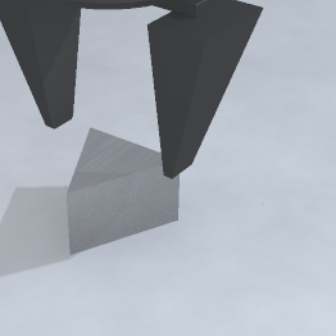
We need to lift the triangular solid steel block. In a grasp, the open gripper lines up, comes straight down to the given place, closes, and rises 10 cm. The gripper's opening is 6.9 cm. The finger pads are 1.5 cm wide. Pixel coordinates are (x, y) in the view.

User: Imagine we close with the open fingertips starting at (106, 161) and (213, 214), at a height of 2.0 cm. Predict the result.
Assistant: A finger hits the triangular solid steel block on the way in.
